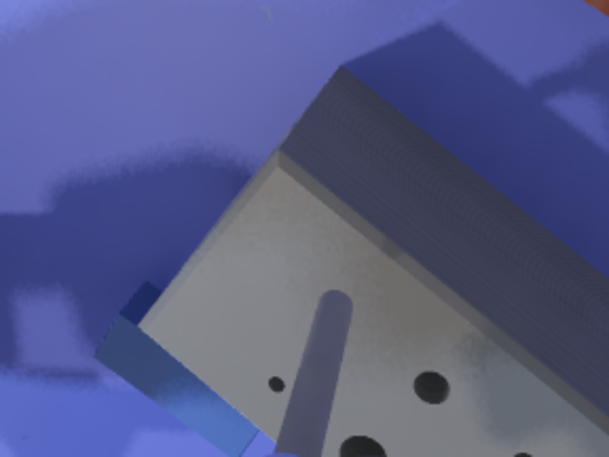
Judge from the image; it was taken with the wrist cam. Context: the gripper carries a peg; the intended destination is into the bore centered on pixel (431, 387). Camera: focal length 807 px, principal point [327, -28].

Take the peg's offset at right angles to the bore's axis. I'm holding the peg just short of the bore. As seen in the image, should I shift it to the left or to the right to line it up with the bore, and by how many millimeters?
To the right, 16.2 mm
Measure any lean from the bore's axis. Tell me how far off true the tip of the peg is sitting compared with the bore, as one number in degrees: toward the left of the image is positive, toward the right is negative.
4°
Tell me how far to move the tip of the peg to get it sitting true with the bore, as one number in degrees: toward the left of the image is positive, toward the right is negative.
-4°
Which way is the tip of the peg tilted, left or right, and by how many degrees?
Left, 4 degrees
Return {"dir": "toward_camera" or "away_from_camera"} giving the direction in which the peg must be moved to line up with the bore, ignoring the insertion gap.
{"dir": "away_from_camera"}
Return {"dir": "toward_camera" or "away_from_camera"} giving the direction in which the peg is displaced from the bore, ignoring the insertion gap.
{"dir": "toward_camera"}
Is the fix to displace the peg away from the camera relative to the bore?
Yes
